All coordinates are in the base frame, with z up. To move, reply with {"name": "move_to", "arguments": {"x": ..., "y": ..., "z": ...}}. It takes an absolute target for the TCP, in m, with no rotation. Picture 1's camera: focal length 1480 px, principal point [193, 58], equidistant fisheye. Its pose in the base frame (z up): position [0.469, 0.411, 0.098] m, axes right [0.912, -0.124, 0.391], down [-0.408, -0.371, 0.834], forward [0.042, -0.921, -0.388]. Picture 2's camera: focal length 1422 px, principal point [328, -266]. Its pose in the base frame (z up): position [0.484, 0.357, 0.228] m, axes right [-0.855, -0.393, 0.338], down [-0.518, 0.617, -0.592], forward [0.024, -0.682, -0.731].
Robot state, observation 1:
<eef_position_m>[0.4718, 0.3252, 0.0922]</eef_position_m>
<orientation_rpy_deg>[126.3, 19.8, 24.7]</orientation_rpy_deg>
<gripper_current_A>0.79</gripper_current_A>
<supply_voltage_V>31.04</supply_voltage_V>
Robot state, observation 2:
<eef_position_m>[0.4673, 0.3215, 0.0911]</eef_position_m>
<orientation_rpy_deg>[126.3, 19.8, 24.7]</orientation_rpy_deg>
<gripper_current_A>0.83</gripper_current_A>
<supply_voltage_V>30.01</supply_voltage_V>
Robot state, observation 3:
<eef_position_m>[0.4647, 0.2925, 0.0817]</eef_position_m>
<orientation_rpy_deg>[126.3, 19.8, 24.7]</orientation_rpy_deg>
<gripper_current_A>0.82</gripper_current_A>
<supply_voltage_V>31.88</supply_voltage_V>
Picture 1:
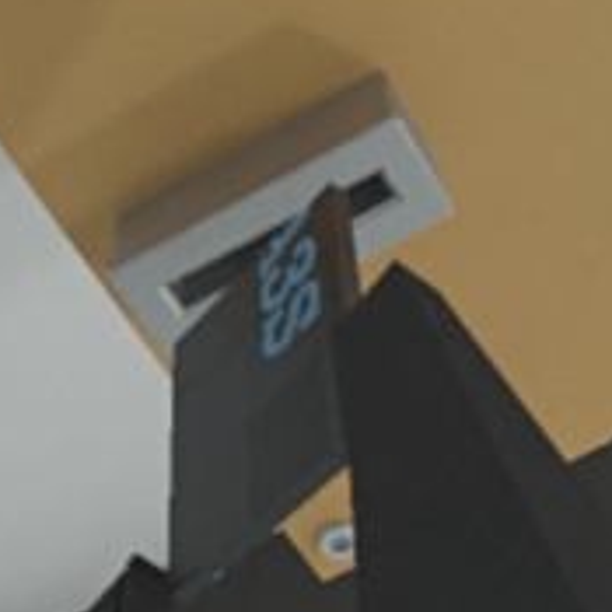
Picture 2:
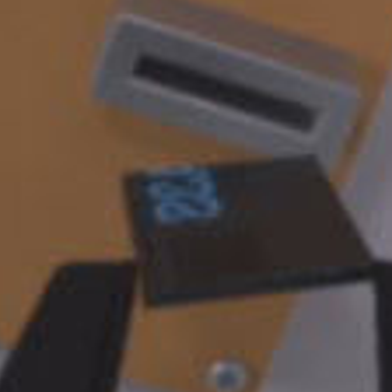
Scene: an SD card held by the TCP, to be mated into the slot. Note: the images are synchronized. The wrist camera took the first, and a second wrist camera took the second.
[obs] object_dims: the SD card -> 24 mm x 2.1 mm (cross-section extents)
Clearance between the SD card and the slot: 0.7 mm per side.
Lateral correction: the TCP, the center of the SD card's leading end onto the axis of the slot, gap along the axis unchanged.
{"name": "move_to", "arguments": {"x": 0.4657, "y": 0.2898, "z": 0.0851}}
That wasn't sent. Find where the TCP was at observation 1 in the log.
[0.4718, 0.3252, 0.0922]
